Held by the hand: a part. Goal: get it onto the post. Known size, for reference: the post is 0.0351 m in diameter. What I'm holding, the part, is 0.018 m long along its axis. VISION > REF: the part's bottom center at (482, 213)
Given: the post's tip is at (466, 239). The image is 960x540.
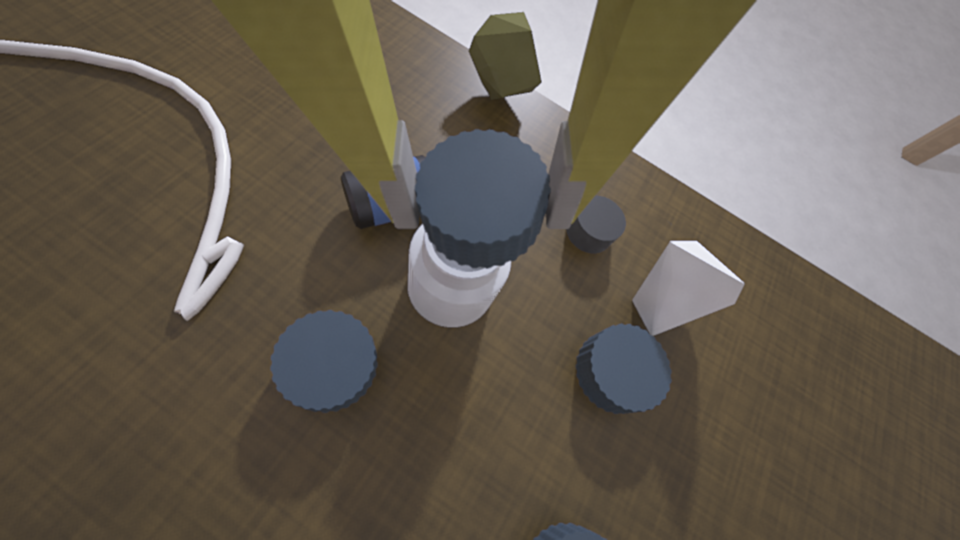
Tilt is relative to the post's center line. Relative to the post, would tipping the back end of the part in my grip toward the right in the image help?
Yes
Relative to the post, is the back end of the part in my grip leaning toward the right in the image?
No
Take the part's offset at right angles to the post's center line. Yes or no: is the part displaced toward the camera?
Yes
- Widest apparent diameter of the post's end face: 82 px
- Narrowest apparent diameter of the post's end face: 72 px
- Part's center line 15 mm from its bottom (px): (482, 188)
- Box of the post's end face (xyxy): [425, 204, 506, 277]
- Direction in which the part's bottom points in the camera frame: [0.00, 0.39, 0.92]
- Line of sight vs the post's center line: 29°
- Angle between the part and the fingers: 0°
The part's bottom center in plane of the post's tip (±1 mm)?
No
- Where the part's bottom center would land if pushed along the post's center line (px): (470, 246)
